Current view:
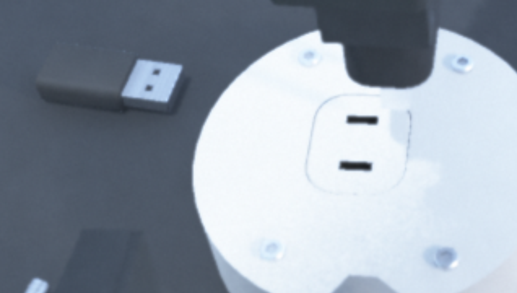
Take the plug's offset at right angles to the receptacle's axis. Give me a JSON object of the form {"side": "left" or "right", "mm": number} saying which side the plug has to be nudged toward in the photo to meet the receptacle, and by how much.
{"side": "left", "mm": 10.5}
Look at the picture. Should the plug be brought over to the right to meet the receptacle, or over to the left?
left
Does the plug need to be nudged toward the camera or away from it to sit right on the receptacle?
Toward it
